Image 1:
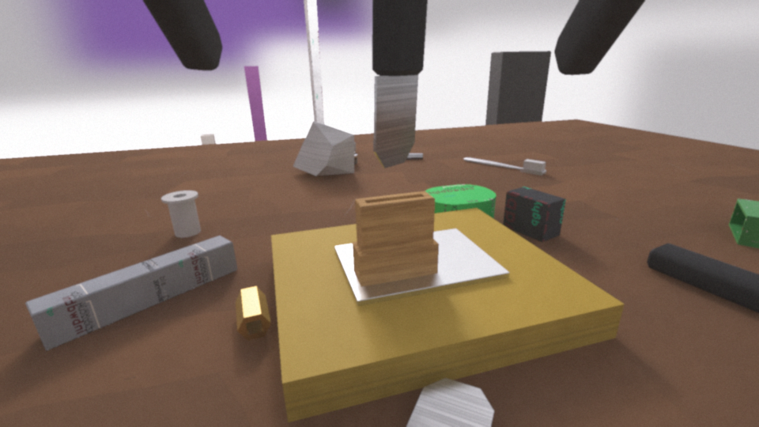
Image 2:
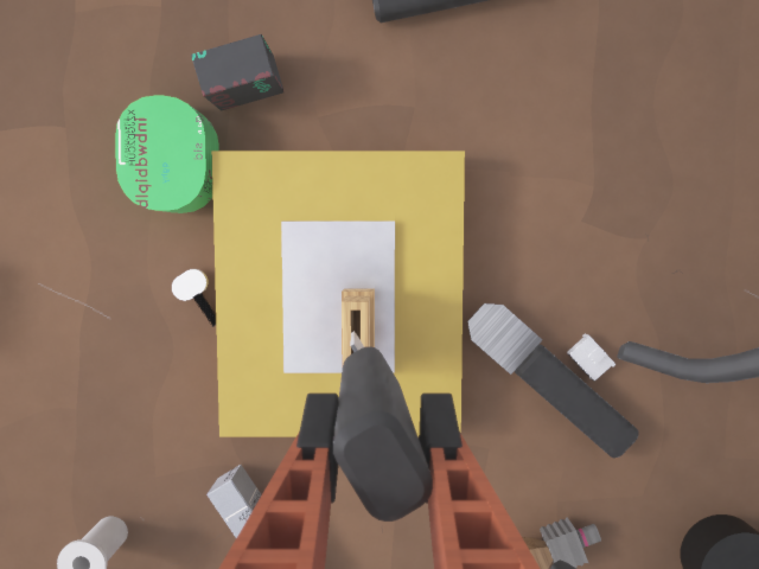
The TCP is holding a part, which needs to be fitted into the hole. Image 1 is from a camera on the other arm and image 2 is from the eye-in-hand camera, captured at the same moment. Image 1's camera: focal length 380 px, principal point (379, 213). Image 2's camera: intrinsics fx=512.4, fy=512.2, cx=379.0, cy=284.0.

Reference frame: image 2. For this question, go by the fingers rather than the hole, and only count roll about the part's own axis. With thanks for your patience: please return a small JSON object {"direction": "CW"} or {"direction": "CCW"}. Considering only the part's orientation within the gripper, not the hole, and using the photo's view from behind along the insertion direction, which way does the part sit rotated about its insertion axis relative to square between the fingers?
{"direction": "CCW"}
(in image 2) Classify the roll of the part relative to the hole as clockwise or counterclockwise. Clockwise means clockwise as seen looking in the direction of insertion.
Counterclockwise
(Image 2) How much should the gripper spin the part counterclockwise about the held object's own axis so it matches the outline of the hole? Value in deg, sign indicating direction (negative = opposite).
-30
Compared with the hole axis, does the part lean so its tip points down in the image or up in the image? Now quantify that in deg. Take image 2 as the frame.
2° down
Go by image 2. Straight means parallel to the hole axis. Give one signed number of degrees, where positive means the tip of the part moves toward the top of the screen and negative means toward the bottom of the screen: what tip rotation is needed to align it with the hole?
2
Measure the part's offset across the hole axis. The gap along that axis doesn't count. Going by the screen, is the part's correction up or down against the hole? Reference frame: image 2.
The correction is up on the screen.
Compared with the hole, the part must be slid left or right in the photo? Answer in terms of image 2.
Left
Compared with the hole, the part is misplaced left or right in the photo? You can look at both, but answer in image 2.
Right
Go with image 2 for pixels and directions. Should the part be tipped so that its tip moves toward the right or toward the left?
Its tip should move toward the right.
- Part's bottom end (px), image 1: (394, 165)
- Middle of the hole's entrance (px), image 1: (394, 198)
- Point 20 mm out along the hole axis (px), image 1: (394, 155)
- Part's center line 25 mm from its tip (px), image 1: (396, 105)
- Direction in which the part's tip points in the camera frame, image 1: [-0.02, 0.92, 0.40]
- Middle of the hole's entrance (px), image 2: (355, 342)
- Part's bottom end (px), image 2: (368, 356)
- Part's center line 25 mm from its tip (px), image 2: (370, 370)
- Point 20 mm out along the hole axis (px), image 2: (353, 352)
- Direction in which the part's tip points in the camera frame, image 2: [-0.05, -0.05, 1.00]
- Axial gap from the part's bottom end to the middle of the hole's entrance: 17.4 mm
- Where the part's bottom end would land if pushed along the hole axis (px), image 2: (369, 347)
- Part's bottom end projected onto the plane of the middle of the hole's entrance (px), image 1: (394, 203)
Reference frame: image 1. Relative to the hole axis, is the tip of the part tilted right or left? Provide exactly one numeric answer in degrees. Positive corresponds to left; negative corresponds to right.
+2
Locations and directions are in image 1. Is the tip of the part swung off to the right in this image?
No.
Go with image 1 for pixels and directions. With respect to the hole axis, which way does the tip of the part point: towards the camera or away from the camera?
Away
